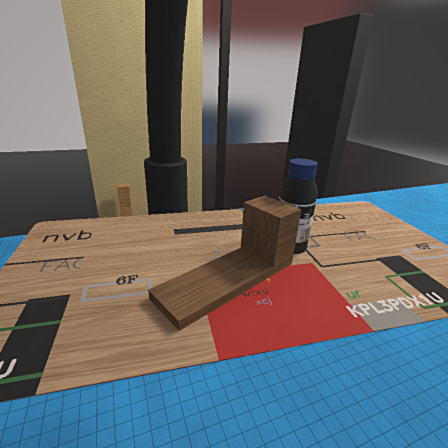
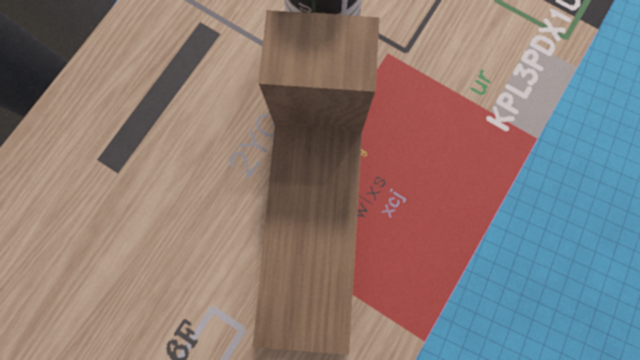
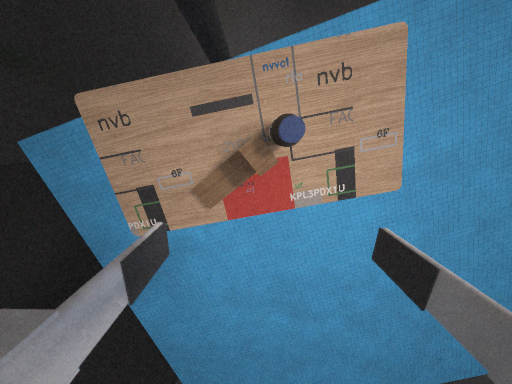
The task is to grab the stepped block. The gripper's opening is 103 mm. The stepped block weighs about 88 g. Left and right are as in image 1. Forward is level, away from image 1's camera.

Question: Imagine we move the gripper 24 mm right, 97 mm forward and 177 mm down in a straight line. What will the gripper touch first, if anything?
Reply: Nothing
